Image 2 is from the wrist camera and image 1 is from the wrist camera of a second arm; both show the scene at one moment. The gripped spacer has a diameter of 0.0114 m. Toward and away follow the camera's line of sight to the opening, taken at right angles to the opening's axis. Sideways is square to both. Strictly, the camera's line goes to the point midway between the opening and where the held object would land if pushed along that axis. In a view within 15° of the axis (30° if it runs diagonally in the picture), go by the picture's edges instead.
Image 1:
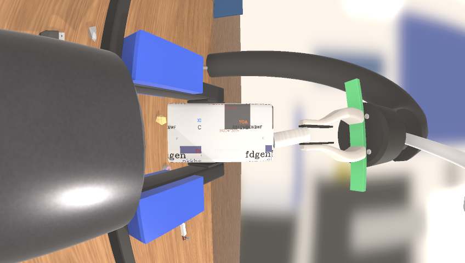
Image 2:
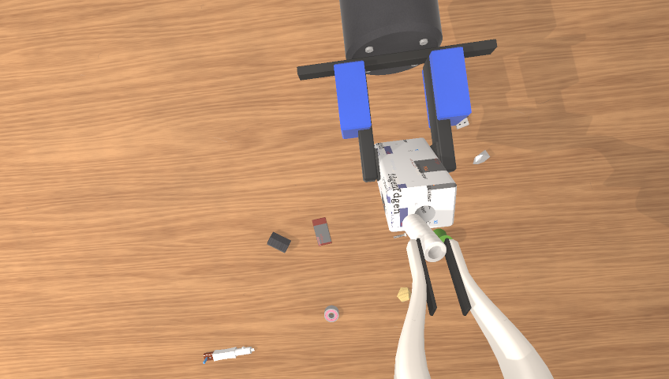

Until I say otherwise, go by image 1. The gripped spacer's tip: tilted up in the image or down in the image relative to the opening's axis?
down
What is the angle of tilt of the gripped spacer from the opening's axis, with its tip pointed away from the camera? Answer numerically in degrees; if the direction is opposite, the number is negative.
7
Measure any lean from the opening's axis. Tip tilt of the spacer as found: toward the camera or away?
As found, the tip is tilted 7° away from the camera.
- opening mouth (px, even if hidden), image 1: [265, 129]
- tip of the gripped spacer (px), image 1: [272, 140]
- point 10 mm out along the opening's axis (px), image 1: [278, 129]
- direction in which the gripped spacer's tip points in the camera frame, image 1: [-0.99, 0.17, 0.00]
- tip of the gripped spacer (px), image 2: [412, 223]
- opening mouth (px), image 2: [424, 214]
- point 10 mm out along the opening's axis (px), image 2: [429, 225]
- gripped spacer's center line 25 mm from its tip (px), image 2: [432, 248]
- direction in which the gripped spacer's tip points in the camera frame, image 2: [-0.15, -0.39, 0.91]
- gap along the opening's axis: 5.7 mm
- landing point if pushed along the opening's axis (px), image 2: [409, 216]
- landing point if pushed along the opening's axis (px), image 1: [265, 140]
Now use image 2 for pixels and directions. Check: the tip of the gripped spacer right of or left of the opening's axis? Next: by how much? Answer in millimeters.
left, 8.2 mm
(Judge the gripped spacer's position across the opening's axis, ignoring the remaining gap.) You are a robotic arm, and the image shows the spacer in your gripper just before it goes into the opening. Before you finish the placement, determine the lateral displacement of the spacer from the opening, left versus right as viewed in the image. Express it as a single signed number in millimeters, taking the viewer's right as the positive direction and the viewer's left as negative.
-8.2 mm
